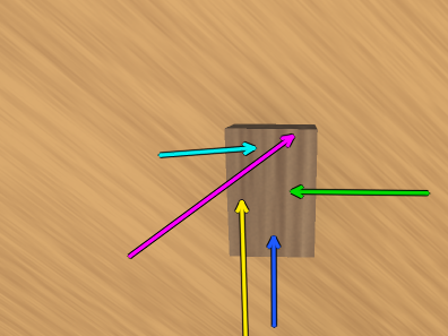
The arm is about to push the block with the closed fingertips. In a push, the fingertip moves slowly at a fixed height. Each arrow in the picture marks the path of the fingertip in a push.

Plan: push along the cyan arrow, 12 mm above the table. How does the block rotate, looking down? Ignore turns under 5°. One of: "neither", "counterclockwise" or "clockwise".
clockwise
